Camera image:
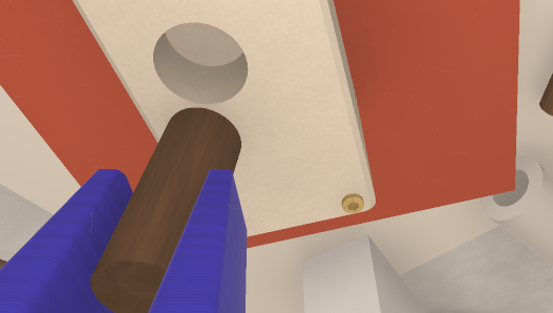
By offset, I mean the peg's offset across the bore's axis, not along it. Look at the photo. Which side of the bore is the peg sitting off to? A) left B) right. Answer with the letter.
B
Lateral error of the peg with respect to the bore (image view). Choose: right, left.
Right
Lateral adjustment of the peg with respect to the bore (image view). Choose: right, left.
Left
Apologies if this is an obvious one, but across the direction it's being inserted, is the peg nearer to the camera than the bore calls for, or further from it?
further
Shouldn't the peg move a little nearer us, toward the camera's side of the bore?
Yes
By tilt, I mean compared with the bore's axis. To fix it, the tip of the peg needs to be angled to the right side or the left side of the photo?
It needs to be angled to the left side.
